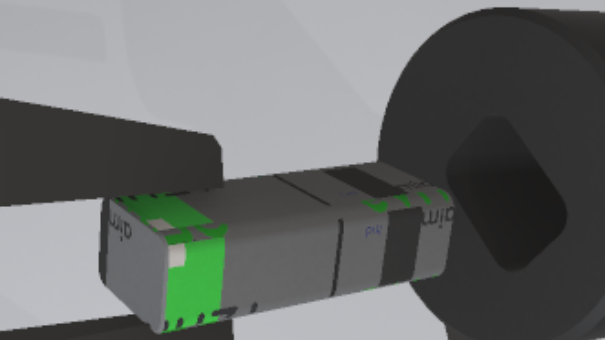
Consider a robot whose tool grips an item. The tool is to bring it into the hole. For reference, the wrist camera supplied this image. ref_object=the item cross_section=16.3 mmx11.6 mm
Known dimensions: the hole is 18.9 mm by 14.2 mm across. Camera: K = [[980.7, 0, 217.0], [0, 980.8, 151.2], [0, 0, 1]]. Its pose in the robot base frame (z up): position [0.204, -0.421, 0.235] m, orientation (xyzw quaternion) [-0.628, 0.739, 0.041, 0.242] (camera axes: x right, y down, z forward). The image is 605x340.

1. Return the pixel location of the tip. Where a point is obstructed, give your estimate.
[407, 216]
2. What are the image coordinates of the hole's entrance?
[502, 192]
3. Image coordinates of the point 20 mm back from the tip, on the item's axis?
[284, 236]
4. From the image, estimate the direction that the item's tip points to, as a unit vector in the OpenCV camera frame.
[0.85, -0.09, 0.52]
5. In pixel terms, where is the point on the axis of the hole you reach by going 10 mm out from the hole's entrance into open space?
[448, 198]
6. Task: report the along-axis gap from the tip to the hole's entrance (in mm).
9.9 mm
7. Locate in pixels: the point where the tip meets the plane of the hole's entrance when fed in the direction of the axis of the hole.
[461, 210]
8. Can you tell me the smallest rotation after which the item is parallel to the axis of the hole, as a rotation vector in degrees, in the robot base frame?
[2, 2, -1]
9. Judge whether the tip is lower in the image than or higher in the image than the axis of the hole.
Lower
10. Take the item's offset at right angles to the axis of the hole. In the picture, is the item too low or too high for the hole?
It's too low in the picture.
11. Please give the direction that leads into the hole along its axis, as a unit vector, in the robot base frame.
[0.13, -0.58, -0.80]
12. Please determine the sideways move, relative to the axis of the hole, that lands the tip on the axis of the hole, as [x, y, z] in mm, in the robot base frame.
[0.3, -6.4, 4.7]
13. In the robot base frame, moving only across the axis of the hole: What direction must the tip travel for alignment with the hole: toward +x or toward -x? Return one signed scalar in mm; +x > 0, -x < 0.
0.3
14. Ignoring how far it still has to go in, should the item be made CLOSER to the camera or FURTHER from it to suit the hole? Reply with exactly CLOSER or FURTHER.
CLOSER
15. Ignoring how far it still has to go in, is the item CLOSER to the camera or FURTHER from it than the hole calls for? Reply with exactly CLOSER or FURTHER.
FURTHER
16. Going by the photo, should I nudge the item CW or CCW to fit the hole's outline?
Nudge it 34° CW.
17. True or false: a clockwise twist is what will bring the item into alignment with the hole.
True
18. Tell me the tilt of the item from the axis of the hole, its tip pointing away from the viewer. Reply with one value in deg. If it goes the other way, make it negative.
-1
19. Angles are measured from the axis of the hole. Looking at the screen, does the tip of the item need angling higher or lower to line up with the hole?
Lower
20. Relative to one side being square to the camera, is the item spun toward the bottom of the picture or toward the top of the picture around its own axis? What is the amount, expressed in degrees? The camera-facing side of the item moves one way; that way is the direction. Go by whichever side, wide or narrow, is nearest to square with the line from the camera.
Down, 26°
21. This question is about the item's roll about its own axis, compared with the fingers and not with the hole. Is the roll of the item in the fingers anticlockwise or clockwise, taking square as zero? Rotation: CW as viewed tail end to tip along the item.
Clockwise
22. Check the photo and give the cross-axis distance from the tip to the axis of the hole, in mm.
8.0 mm
